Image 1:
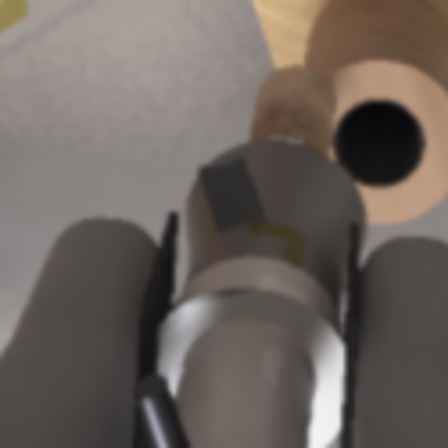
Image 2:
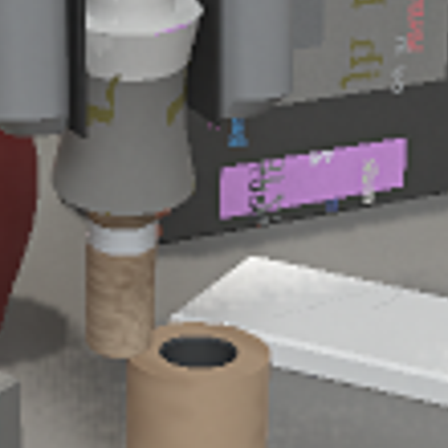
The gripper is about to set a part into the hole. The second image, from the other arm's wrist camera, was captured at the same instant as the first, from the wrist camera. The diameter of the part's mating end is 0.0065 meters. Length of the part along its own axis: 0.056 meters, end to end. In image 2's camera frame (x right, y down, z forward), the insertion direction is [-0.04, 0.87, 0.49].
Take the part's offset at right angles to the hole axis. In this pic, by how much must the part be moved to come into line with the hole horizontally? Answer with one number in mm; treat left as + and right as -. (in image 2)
-8 mm
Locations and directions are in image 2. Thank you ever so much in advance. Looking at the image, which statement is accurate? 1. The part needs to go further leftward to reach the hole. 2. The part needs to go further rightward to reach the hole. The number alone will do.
2
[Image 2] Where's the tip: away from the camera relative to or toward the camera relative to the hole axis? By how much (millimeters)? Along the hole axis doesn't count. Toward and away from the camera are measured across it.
away, 1 mm
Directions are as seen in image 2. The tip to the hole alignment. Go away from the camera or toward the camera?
toward
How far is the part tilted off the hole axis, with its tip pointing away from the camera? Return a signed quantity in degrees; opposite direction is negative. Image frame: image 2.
8
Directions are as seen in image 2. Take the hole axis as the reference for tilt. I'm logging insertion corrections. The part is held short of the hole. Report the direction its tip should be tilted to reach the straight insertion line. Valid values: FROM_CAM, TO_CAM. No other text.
TO_CAM
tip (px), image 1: (297, 99)
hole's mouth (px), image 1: (379, 143)
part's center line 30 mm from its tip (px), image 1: (257, 330)
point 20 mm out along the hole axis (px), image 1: (376, 256)
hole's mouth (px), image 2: (198, 351)
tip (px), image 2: (119, 341)
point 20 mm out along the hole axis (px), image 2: (203, 154)
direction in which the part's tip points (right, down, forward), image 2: [-0.07, 0.80, 0.60]
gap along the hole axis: 1 mm
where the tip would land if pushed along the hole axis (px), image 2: (119, 346)
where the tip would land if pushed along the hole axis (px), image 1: (297, 97)
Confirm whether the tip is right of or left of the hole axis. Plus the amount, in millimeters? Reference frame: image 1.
left, 7 mm
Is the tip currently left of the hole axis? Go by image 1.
yes
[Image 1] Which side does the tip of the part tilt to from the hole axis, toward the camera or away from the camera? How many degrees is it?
toward, 8°
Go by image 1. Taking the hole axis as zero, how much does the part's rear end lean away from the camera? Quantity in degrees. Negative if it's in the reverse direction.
8
